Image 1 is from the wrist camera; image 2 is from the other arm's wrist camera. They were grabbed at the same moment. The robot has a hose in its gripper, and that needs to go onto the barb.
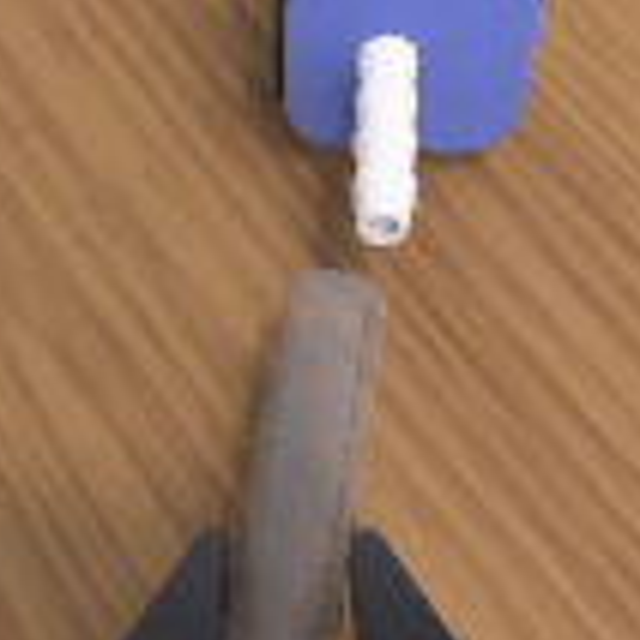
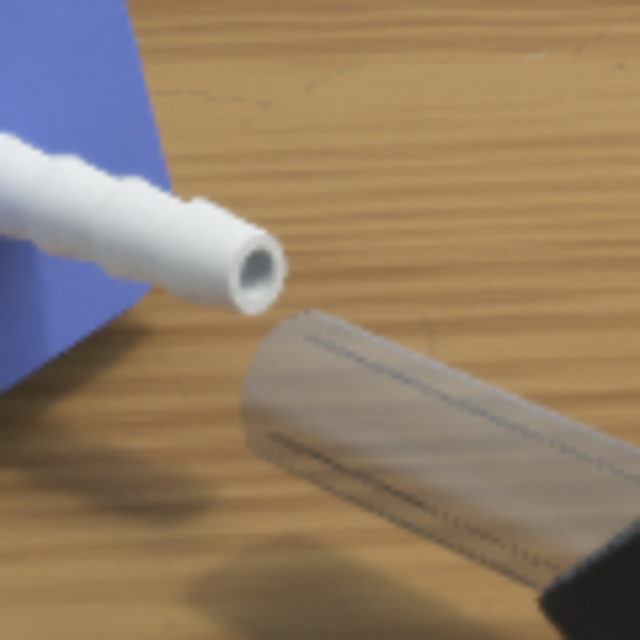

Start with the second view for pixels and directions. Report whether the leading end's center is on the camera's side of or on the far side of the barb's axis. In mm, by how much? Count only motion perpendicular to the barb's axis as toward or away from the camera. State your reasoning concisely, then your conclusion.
The second view: leading end at (298, 390), barb at (257, 274)
The first view: leading end at (335, 300), barb at (382, 227)
Let g be the gap along the axis, d the offset away from the second view's camera, and s the offset downward in the second view
s ≈ 6.9 mm
In the second view it looks 4.7 mm out along the axis: 0.77 g + 0.64 d - 0.02 s = 4.7
In the first view it looks -5.1 mm across the axis (right is positive): 0.73 d - 0.68 s = -5.1
Solving: g = 6.7 mm, d = -0.6 mm
Answer: Camera's side, 0.6 mm

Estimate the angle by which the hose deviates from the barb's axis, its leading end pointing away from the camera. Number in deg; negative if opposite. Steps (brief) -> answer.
Leading end at (298, 390)
20 mm back along its center line: (504, 483)
If it were straight, that would be at (521, 471)
The difference has a component of 11.6 px towards the camera
At about 8.05 px/mm, that's 11.6 / 8.05 = 1.4 mm
Its back end leans asin(1.4 / 20) = 4° that way, so its leading end points away from the camera
Answer: 4

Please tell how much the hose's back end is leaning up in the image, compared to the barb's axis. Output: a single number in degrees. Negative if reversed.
-3

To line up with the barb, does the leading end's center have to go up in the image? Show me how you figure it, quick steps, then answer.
Leading end at (298, 390), barb at (257, 274)
Gap along the axis ≈ 6.7 mm
Pushed straight on, it lands at (226, 364)
Its miss has a component of 95.4 px down in the image
Scale that way ≈ 13.9 px/mm
Offset = 95.4 / 13.9 = 6.9 mm
Answer: Yes
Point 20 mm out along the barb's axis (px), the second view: (477, 349)
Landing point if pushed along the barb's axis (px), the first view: (337, 253)
